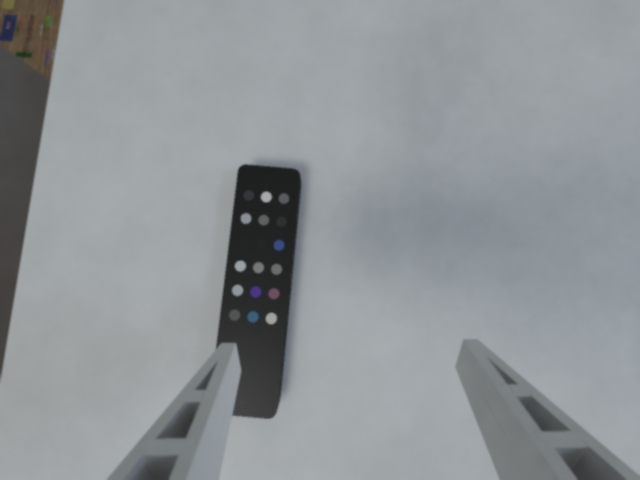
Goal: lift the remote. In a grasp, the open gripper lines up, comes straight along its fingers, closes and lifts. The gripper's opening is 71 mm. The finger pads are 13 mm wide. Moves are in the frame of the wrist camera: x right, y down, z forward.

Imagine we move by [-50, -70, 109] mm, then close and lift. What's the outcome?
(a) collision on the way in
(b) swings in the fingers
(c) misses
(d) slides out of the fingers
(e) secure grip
e

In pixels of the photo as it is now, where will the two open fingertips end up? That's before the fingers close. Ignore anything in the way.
[207, 192] and [312, 190]
